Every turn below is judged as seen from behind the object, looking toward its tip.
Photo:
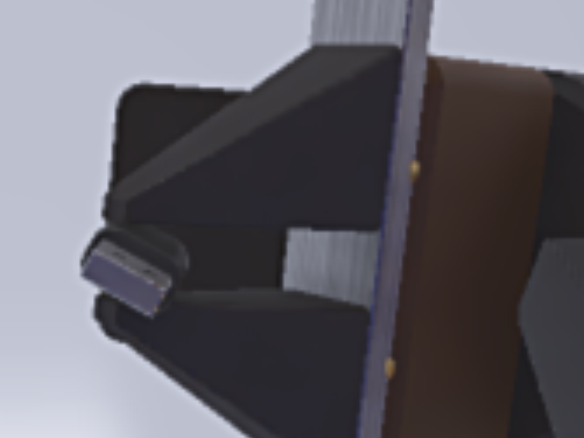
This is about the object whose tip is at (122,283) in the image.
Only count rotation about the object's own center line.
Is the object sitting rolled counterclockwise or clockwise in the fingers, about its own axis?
Counterclockwise
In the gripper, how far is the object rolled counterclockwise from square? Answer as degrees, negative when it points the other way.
23.7
